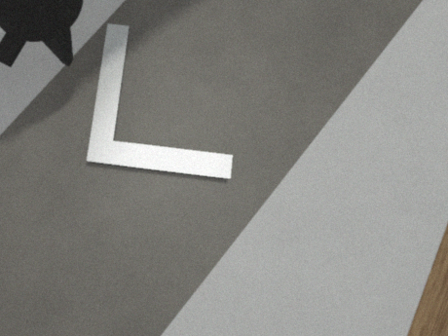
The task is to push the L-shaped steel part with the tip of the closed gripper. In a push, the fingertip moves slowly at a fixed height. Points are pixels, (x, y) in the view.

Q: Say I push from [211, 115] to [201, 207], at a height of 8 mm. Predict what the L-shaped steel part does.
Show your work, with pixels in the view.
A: In the view, it goes mostly down.
The center of mass is at [136, 123].
The push's line passes right of the center of mass.
Pushing down, right of the center of mass, turns it clockwise.
Answer: It slides, and turns clockwise by about 30° (seen from above).
